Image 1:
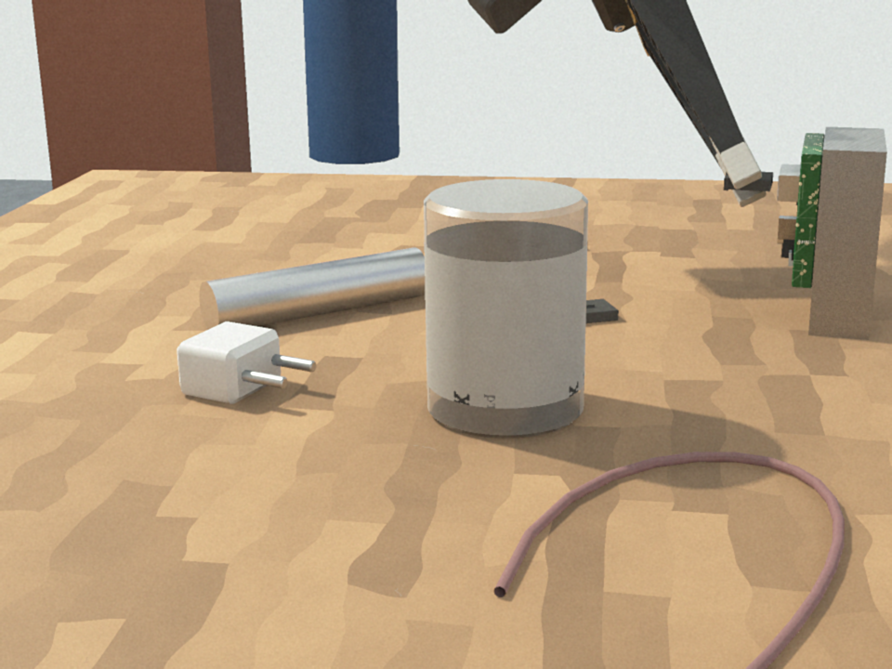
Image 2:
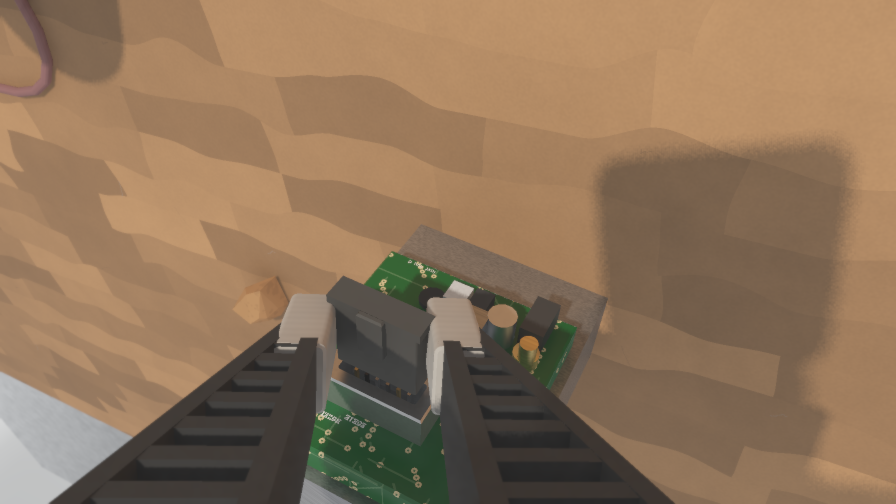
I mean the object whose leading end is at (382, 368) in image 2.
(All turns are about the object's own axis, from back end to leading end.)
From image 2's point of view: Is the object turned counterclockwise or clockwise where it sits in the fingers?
clockwise

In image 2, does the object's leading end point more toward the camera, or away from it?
away

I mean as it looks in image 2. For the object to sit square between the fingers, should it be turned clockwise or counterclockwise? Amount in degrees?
counterclockwise, 30.0°
